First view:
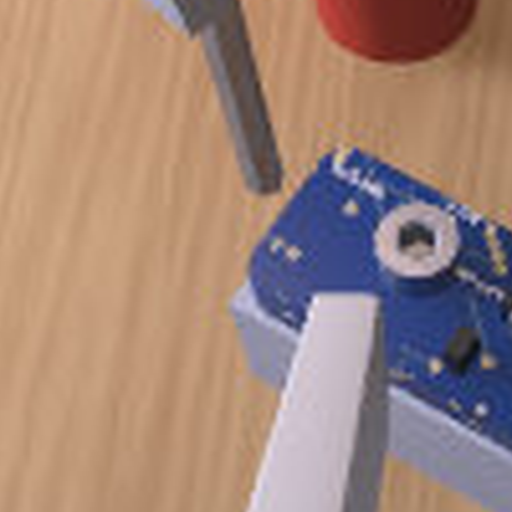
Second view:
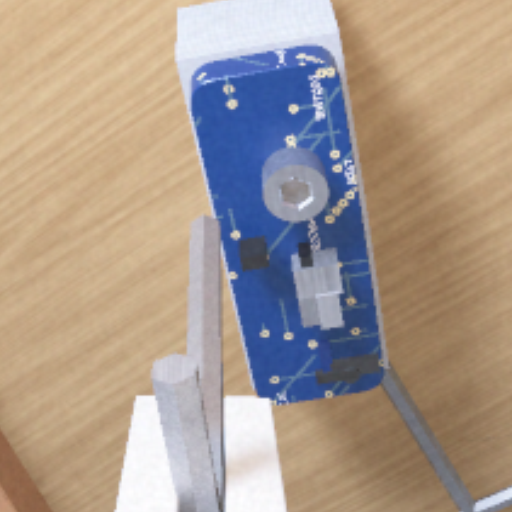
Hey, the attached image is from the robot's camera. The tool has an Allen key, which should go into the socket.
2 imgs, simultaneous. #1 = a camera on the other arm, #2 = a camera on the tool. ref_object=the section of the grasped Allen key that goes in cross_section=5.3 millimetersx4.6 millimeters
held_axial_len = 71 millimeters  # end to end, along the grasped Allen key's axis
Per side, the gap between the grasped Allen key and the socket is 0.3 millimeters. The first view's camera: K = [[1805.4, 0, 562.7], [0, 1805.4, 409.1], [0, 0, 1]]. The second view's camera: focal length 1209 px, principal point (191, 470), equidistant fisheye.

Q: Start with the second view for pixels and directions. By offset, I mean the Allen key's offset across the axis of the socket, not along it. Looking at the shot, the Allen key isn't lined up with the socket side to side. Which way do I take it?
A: Right
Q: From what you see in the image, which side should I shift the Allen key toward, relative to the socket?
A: The right
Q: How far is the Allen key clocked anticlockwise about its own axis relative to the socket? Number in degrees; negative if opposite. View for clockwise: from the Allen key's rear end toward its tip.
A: -4.1
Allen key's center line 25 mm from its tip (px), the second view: (205, 315)
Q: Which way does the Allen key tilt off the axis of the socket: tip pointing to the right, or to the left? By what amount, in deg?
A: 0.6° right
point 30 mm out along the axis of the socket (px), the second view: (308, 282)
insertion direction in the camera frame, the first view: [-0.03, 0.37, 0.93]
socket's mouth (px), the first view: (417, 239)
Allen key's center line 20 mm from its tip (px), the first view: (242, 101)
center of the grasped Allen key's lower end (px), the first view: (264, 181)
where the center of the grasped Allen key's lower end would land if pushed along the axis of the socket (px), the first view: (289, 276)
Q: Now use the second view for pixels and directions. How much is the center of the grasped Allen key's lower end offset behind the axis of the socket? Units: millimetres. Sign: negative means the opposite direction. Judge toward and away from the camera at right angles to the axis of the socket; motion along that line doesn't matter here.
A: -11.0
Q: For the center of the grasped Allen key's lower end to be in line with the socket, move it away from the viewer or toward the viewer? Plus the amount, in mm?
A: 11.0 mm away
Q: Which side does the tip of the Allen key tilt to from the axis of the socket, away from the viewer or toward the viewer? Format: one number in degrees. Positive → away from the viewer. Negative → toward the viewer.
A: 0.1
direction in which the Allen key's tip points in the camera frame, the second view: [0.01, -0.67, 0.74]
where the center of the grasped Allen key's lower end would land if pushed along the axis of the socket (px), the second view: (204, 148)
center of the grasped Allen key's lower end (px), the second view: (205, 227)
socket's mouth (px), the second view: (296, 193)
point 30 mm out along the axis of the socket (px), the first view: (406, 134)
